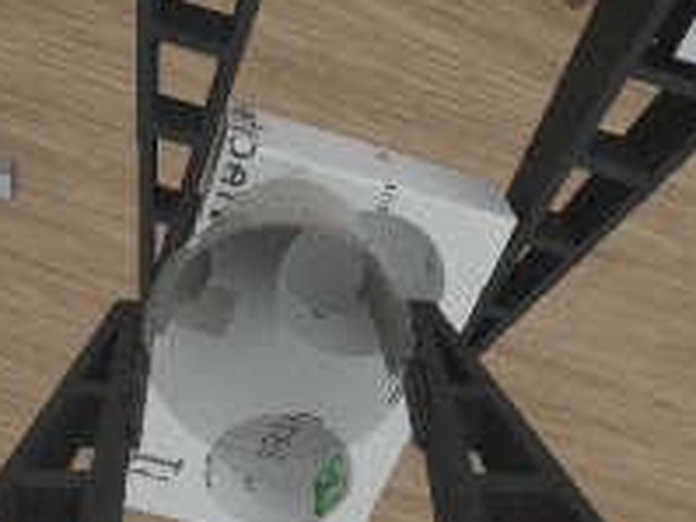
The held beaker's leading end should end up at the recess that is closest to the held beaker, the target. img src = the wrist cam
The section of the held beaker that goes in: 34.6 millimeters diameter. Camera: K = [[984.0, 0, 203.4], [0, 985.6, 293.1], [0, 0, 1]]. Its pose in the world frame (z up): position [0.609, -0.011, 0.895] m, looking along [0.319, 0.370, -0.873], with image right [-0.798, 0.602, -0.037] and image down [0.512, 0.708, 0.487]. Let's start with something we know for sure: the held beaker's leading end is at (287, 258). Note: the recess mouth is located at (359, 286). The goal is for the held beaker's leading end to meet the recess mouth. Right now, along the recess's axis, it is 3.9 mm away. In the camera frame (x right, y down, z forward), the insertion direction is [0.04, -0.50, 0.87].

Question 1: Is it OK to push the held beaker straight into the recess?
No. Tilt the held beaker's back end 3 deg right and 10 deg farther from the camera, pivoting on its leading end. Move the held beaker 14.4 mm right and 11.4 mm farther from the camera. Then slide it straight in.
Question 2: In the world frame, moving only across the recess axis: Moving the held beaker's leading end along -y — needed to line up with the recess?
No
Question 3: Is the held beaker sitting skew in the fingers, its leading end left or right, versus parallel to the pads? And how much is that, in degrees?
4 deg right
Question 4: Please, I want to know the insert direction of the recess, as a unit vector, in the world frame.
[-0.01, -0.01, -1.00]
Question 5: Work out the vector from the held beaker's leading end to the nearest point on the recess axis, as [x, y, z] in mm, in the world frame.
[-7.7, 16.7, 0.0]
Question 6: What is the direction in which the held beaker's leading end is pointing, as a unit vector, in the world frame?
[0.03, 0.18, -0.98]
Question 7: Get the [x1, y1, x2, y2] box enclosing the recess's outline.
[275, 209, 445, 356]
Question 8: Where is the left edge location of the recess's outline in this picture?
(276, 297)
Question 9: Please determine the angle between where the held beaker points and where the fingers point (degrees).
18
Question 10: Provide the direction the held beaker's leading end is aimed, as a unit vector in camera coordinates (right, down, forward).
[0.12, -0.34, 0.93]
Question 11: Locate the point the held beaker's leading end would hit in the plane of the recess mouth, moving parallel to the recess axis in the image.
(287, 249)
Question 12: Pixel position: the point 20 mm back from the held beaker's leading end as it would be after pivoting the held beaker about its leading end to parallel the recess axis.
(291, 306)
